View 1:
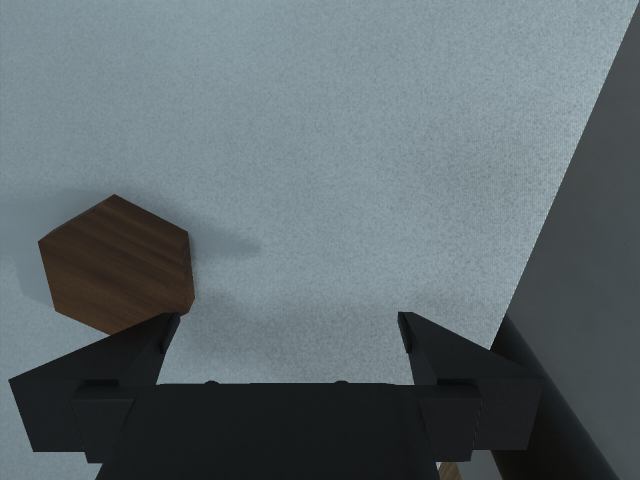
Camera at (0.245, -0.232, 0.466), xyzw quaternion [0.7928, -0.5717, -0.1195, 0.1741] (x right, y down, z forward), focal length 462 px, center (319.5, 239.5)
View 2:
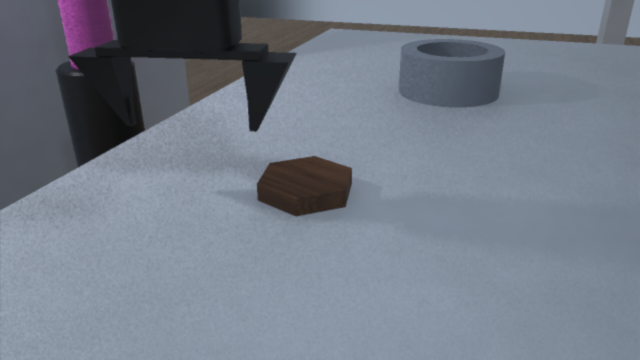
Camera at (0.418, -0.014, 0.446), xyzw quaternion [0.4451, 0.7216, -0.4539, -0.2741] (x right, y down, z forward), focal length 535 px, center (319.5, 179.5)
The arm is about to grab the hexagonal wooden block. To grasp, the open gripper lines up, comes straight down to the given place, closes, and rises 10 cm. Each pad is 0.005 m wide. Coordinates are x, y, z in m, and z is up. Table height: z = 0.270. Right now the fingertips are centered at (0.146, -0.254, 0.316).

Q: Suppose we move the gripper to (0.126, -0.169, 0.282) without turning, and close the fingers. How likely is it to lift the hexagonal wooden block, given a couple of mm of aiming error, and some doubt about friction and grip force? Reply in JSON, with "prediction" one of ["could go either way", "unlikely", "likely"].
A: {"prediction": "could go either way"}

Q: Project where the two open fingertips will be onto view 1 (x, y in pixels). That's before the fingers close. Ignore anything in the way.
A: (0, 258) and (190, 258)

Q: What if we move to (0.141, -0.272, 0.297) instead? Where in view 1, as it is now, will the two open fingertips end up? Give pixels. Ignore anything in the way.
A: (229, 312) and (423, 312)

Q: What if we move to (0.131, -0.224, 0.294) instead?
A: (116, 296) and (310, 296)

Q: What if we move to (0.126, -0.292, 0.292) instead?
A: (265, 343) and (447, 343)

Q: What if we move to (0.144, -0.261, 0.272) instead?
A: (217, 270) and (393, 270)
